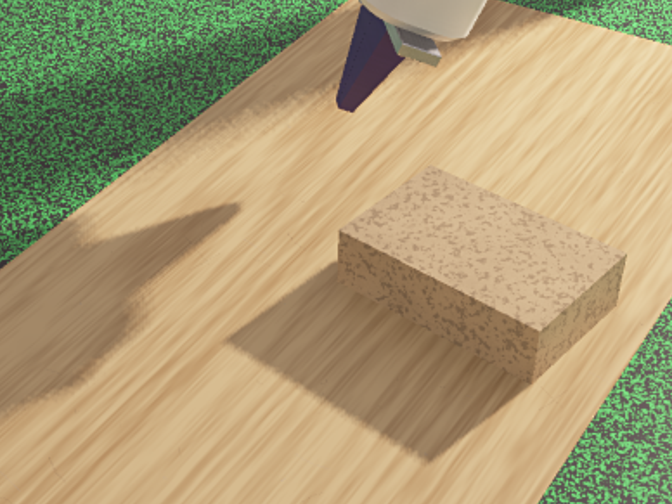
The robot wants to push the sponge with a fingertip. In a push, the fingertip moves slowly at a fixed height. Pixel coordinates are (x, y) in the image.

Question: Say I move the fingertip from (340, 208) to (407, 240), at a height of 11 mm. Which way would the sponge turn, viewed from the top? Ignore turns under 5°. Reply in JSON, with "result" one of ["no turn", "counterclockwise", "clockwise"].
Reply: {"result": "no turn"}

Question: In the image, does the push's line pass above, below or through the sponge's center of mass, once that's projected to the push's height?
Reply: Through it

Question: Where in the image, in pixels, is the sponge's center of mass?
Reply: (477, 267)

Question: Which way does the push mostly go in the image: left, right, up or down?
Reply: right
